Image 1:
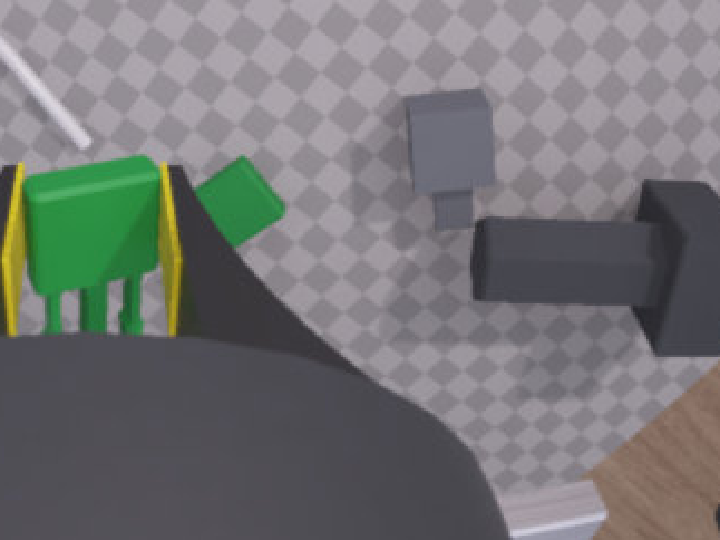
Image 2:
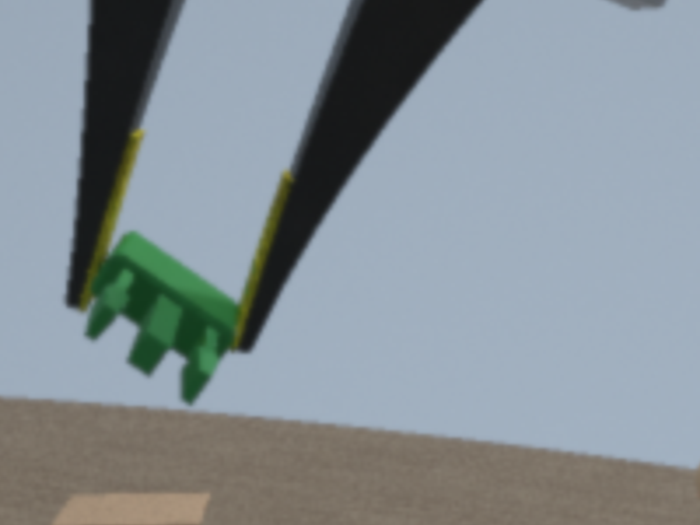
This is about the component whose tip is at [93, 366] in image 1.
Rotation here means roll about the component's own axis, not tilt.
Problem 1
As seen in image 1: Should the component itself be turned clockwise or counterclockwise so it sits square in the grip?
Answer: clockwise
